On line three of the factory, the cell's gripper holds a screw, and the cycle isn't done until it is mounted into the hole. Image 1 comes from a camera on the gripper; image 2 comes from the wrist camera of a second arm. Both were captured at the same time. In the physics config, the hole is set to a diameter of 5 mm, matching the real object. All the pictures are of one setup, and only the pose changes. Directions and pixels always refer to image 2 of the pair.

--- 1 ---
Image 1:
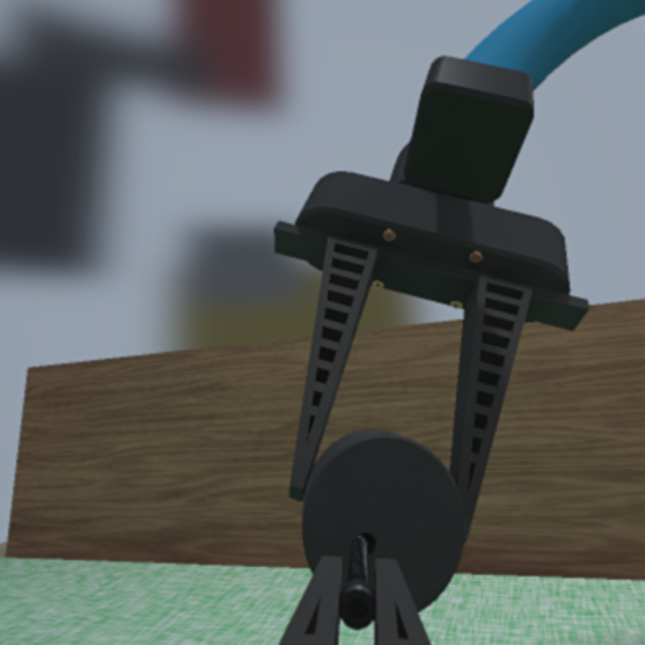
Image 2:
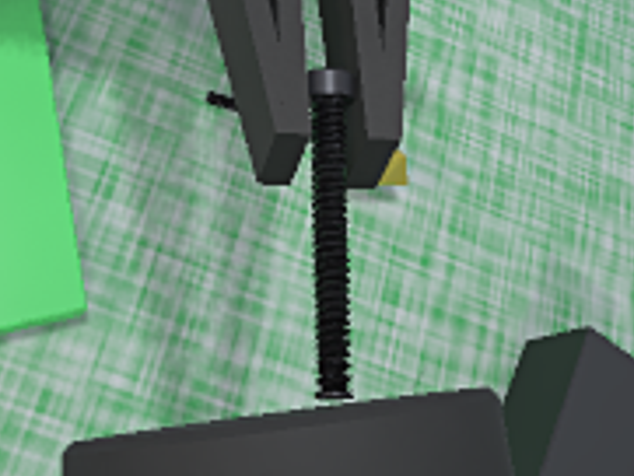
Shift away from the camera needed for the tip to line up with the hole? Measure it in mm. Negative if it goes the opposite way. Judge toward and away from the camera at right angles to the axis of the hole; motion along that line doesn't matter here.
-0.3
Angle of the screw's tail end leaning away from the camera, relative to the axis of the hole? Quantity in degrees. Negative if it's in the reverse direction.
3
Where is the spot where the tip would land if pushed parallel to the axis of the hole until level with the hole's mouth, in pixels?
[334, 406]
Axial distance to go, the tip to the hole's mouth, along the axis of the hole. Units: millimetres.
0.6 mm

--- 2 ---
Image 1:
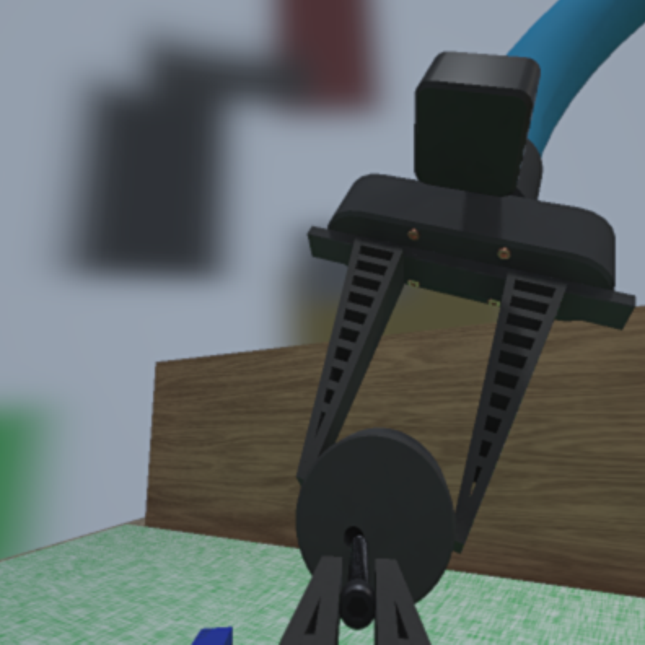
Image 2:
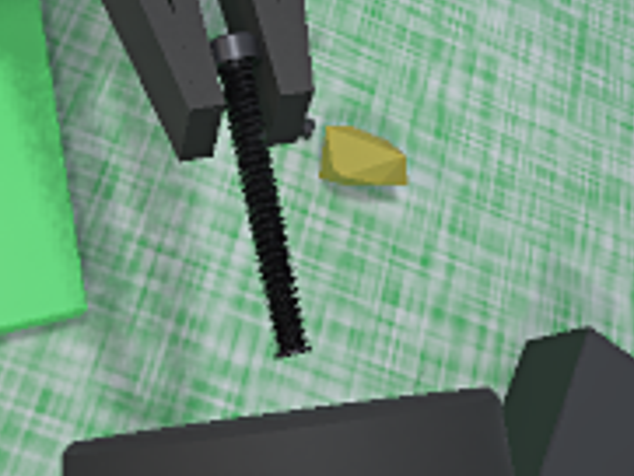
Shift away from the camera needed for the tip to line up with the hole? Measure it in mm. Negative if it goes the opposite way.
0.4
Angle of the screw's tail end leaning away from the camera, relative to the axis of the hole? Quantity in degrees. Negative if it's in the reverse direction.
-1
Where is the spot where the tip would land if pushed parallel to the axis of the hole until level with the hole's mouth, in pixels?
[299, 410]
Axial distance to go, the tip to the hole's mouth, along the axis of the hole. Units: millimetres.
4.8 mm

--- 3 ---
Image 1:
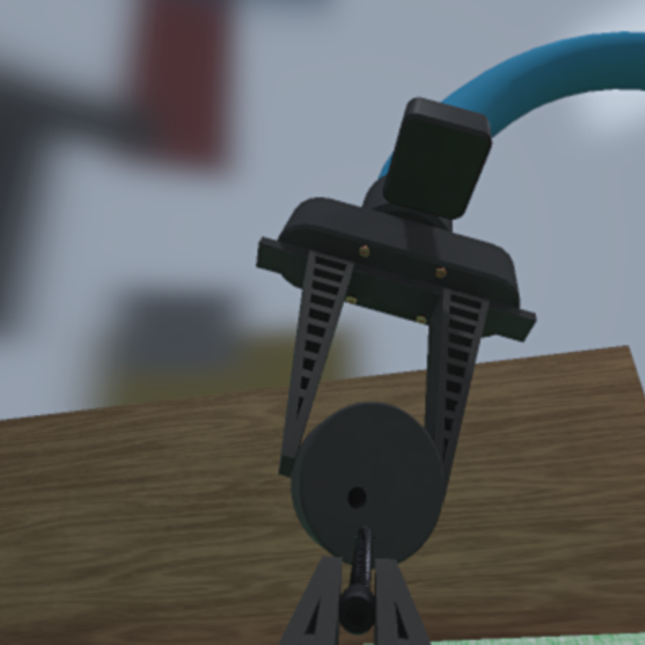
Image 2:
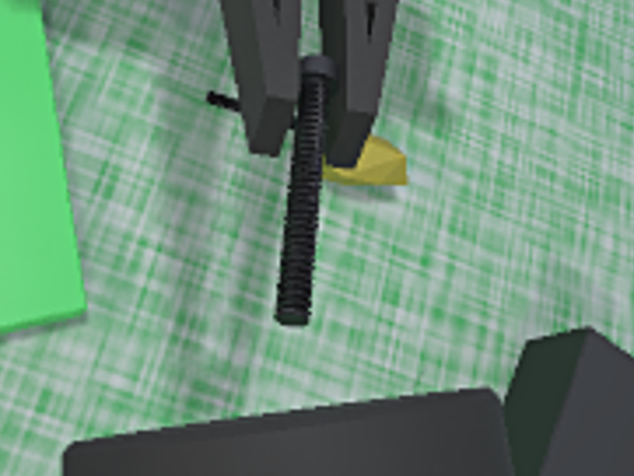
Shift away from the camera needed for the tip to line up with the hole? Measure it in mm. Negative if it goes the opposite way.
-7.2
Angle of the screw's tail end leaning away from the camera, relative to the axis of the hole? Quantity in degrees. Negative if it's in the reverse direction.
19
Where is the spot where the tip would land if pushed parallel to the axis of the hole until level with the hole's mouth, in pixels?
[301, 409]
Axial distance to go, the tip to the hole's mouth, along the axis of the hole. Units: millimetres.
8.4 mm
